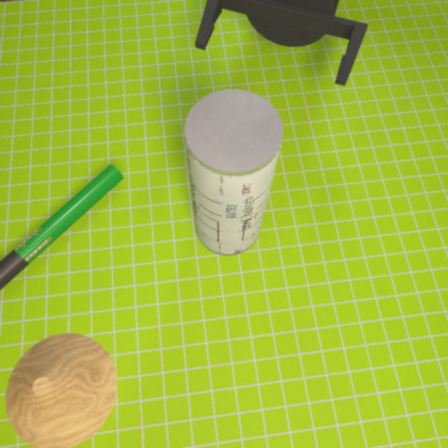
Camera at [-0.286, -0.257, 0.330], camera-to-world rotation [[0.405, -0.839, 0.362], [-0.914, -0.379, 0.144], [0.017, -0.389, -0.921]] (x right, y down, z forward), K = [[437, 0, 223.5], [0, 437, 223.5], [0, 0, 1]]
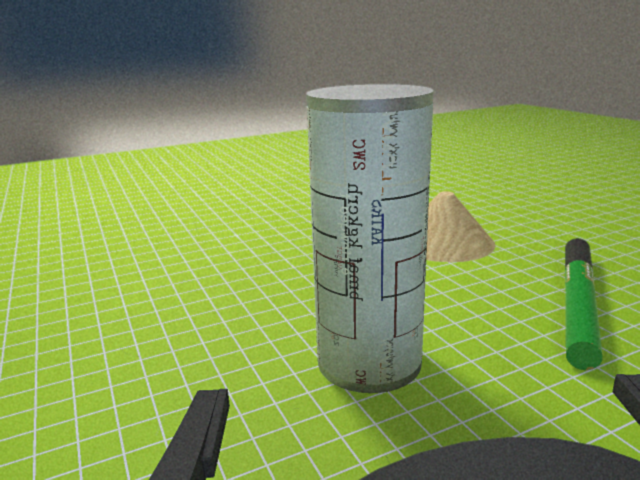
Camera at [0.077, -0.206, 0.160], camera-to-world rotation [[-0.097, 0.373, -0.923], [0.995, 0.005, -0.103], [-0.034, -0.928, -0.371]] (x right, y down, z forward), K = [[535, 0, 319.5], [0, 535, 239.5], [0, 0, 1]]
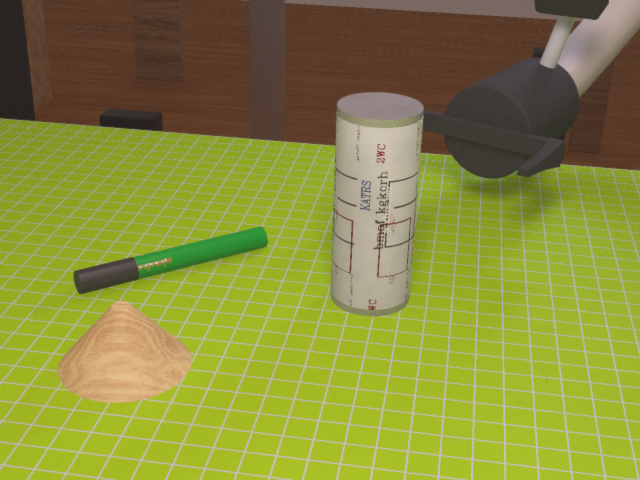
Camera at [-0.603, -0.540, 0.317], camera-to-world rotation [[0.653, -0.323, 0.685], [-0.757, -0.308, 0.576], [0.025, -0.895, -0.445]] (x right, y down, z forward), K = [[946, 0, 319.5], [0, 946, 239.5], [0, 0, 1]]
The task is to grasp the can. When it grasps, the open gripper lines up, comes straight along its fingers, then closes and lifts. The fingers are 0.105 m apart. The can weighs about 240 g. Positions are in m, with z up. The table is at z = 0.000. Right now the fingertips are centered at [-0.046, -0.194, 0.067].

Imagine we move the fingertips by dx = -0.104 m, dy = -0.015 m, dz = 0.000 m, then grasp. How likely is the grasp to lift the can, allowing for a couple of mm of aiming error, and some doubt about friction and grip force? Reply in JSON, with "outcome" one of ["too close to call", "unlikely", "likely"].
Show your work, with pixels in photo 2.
Open fingertips: [255, 249] and [486, 240]
Their height above the table: 0.067 m
Way in: clear.
The fingers overlap it by 0.020 m from their tips.
Width at the pads: 0.050 m
Once gripped, the pads press on it about 20° from head-on.
Weight: about 240 g
Center of mass: [369, 239]
The pads can hold that.
Answer: {"outcome": "likely"}
